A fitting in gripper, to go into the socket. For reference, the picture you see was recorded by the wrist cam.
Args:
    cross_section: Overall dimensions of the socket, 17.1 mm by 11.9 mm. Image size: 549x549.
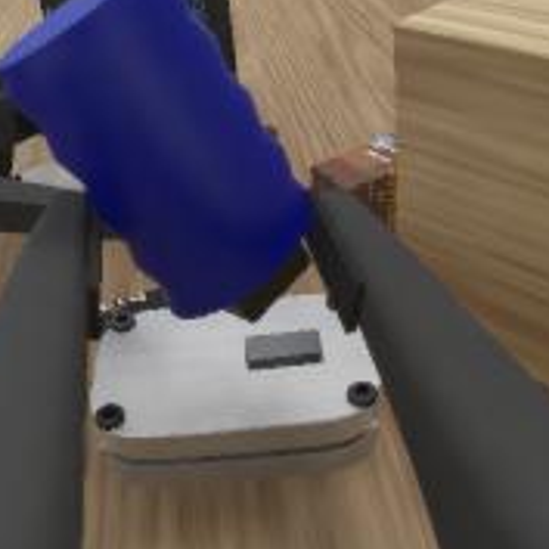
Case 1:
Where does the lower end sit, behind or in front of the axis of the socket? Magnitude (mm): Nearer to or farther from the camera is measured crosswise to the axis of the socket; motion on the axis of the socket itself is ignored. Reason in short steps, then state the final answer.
Lower end at (266, 286), socket at (283, 349)
Gap along the axis ≈ 29.6 mm
Pushed straight in, it lands at (273, 401)
Its miss has a component of 50.9 px toward the viewer
Scale that way ≈ 3.11 px/mm
Offset = 50.9 / 3.11 = 16.4 mm
Answer: in front, 16.4 mm
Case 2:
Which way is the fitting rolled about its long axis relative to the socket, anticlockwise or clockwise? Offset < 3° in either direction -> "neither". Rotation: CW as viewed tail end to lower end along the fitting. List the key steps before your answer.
Across its lower end, its midline runs from (236, 316) to (293, 256)
Matched to the socket, that would run from (228, 304) to (304, 267)
So it's rolled about 37° anticlockwise
Answer: anticlockwise
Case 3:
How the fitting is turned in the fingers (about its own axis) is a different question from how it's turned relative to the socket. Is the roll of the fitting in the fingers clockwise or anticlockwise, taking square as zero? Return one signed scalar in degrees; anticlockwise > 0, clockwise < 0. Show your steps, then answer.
Across its lower end, its midline runs from (236, 316) to (293, 256)
Square in the fingers, that would run from (228, 307) to (303, 265)
So it's rolled about 30° anticlockwise
Answer: 30
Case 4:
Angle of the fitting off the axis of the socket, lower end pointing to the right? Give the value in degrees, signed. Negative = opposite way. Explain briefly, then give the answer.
Lower end at (266, 286)
50 mm back along its center line: (115, 66)
If it were straight, that would be at (240, 22)
The difference has a component of 129.2 px to the left
At about 6.33 px/mm, that's 129.2 / 6.33 = 20.4 mm
Its tail end leans asin(20.4 / 50) = 24° that way, so its lower end points to the right
Answer: 24
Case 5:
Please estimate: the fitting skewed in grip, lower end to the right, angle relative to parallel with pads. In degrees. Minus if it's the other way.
34
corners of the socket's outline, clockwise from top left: (243, 336), (318, 328), (325, 362), (246, 371)
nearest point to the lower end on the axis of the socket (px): (276, 237)
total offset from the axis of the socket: 16.6 mm
